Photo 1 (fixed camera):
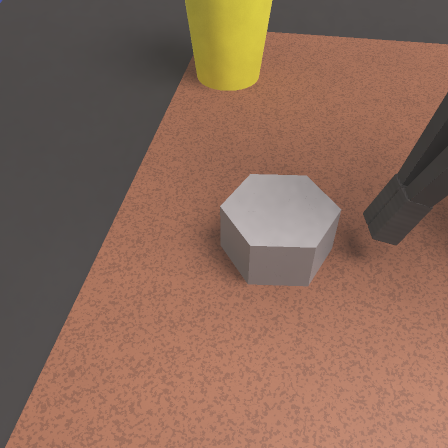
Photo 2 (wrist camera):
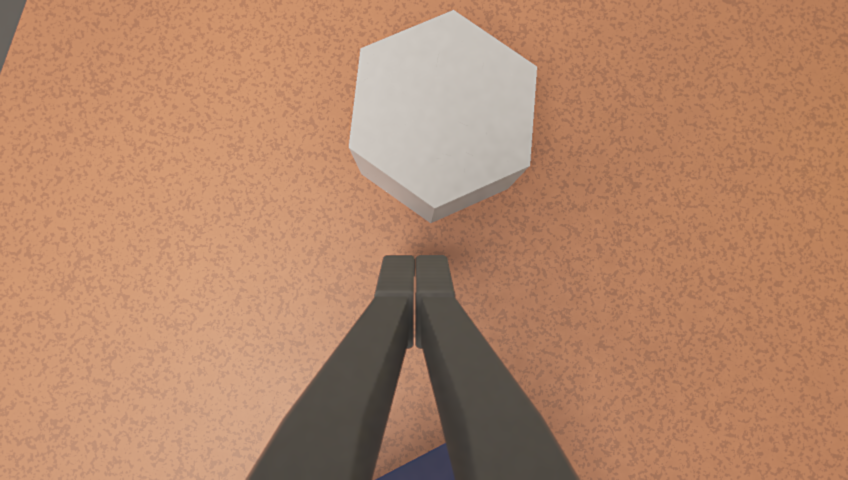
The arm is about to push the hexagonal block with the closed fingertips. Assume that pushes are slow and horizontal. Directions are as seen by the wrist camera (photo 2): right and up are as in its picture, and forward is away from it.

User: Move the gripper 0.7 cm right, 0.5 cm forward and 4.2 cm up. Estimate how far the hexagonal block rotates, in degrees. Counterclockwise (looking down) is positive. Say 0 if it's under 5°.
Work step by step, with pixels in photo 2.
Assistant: The push goes from [415, 278] to [436, 153].
In photo 2, it goes mostly up.
The center of mass is at [441, 125]. Projected to the push's height, it's at [442, 119].
The push's line passes through the center of mass.
Pushing up, through the center of mass, slides it with almost no turn.
Answer: 0

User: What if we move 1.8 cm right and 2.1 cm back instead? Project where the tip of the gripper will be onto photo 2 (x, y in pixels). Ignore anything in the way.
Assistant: [478, 285]
